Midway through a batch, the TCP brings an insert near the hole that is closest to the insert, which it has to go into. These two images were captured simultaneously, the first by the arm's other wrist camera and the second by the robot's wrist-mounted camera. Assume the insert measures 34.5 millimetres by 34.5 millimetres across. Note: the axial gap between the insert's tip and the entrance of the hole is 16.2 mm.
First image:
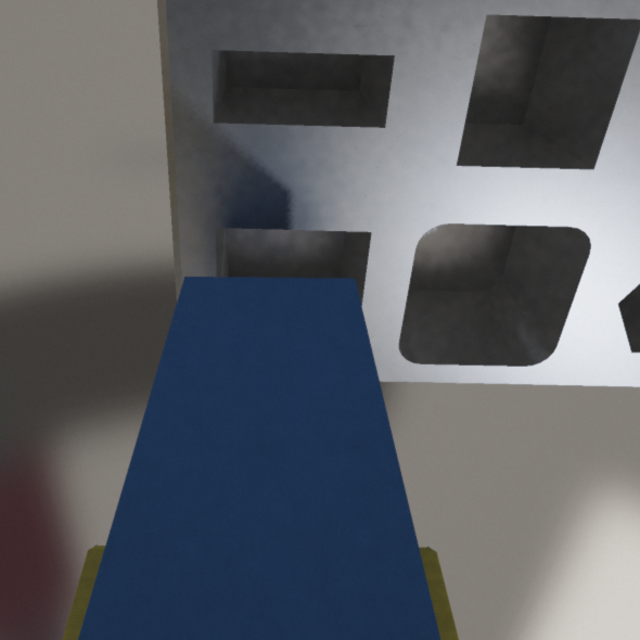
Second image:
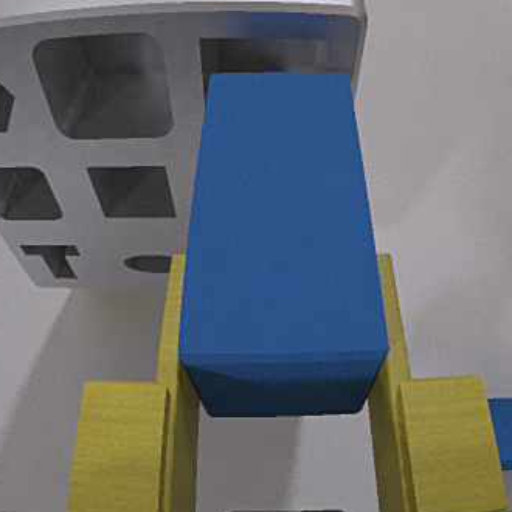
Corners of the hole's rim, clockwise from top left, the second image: (199, 38), (329, 40), (318, 133), (207, 131)
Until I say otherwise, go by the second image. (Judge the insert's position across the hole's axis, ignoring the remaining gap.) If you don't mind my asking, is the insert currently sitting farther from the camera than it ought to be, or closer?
closer
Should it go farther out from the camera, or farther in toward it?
Farther out from the camera, 1.6 mm.
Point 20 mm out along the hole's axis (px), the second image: (260, 134)
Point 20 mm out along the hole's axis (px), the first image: (293, 347)
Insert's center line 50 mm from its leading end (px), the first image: (264, 571)
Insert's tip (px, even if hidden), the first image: (269, 341)
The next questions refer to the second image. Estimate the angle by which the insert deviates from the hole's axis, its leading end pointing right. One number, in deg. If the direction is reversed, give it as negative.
-1
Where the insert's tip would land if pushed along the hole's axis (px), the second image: (280, 84)
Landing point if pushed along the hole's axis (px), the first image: (269, 300)
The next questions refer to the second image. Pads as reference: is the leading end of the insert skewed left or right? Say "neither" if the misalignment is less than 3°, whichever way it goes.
neither
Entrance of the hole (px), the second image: (263, 88)
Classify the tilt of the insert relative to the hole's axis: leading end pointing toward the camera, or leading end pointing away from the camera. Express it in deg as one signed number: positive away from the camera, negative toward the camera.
1
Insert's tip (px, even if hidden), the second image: (279, 120)
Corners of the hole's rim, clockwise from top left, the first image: (215, 227), (371, 231), (355, 354), (218, 351)
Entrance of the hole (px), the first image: (290, 295)
